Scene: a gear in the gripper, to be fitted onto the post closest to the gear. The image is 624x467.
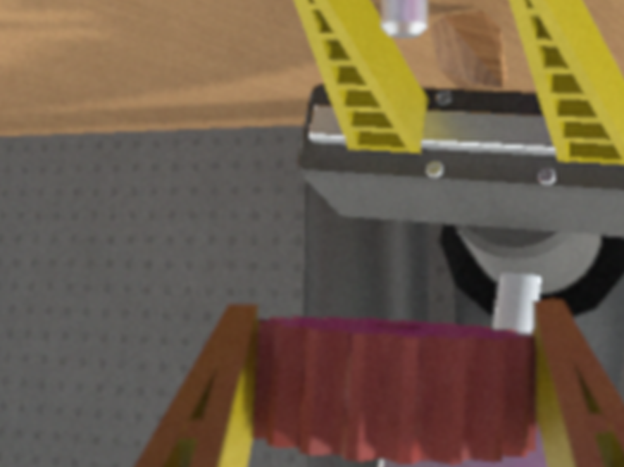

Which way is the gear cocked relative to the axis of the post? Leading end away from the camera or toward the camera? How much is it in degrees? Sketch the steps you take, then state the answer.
If it were straight, the gear would be seen about 93° from end-on
It's seen about 93° from end-on
Its back end leans 93 - 93 = 0°
Answer: 0°
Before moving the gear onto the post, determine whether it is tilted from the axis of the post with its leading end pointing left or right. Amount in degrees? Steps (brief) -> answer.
Leading end at (398, 326)
10 mm back along its center line: (394, 399)
If it were straight, that would be at (397, 399)
The difference has a component of 2.9 px left
At about 7.04 px/mm, that's 2.9 / 7.04 = 0.4 mm
Its back end leans asin(0.4 / 10) = 2° that way, so its leading end points right
Answer: right, 2°
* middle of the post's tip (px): (404, 35)
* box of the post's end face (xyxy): [390, 32, 418, 38]
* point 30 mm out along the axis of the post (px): (401, 236)
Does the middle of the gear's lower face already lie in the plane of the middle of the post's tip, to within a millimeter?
no
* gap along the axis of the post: 42.8 mm
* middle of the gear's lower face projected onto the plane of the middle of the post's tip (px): (403, 35)
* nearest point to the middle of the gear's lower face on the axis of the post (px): (399, 326)
